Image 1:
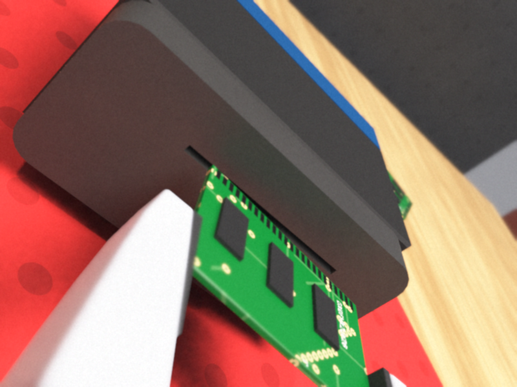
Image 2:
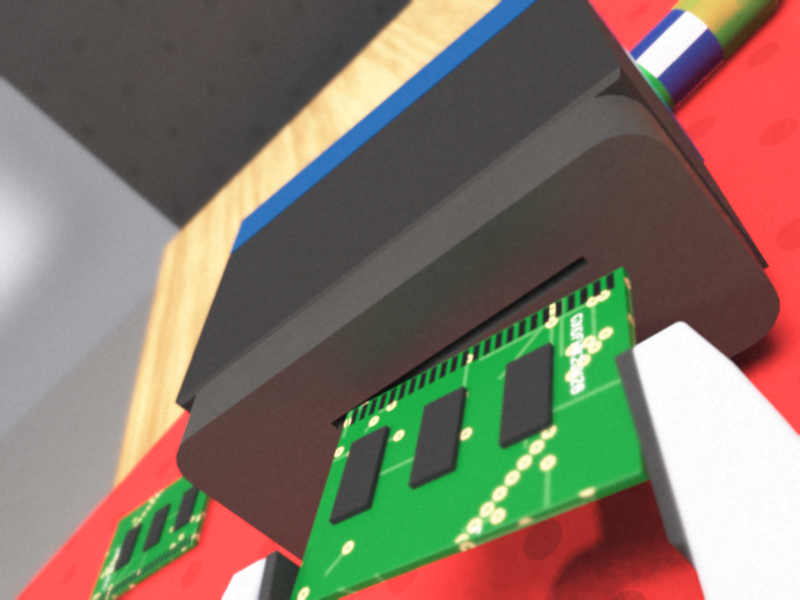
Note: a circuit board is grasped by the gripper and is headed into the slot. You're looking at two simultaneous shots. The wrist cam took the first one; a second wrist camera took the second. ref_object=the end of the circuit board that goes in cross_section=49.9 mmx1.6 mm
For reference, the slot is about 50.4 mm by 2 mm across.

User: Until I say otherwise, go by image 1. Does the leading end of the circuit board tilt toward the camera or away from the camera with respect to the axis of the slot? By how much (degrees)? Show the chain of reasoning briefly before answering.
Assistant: If it were straight, the circuit board would be seen about 40° from end-on
It's seen about 32° from end-on
Its rear end leans 40 - 32 = 8° toward the camera, so its leading end points away from the camera
Answer: Away, 8 degrees
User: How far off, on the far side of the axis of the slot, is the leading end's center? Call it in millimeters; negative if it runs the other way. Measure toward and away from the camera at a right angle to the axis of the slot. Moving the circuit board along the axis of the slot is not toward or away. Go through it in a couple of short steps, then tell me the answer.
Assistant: Image 1: leading end at [286, 240], slot at [265, 214]
Image 2: leading end at [475, 349], slot at [450, 349]
Let g be the gap along the axis, d the offset away from image 1's camera, and s the offset to the right in image 1
s ≈ 4.7 mm
In image 1 it looks 5.9 mm out along the axis: 0.6 g + 0.8 d - 0.02 s = 5.9
In image 2 it looks 3.6 mm across the axis (right is positive): 1.0 d + 0.09 s = 3.6
Solving: g = 5.8 mm, d = 3.2 mm
Answer: 3.2
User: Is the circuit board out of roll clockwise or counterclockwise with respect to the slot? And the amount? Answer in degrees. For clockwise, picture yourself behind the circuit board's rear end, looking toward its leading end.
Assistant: Clockwise, 1 degree
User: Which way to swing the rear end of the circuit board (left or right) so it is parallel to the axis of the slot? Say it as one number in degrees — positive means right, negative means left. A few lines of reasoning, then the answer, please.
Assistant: Leading end at [286, 240]
30 mm back along its center line: [284, 327]
If it were straight, that would be at [288, 344]
The difference has a component of 4.4 px left
At about 5.45 px/mm, that's 4.4 / 5.45 = 0.8 mm
Its rear end leans asin(0.8 / 30) = 2° that way, so its leading end points right
Answer: 2
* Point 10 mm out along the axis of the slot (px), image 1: [265, 241]
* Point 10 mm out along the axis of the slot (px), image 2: [452, 392]
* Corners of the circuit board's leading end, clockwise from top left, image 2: [350, 410], [618, 267], [625, 276], [357, 416]
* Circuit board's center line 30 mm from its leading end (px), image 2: [452, 509]
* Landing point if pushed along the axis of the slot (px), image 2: [473, 326]
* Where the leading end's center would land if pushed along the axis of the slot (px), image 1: [285, 225]
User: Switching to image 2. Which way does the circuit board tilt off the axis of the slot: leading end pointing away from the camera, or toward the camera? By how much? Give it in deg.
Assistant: Toward, 1 degree
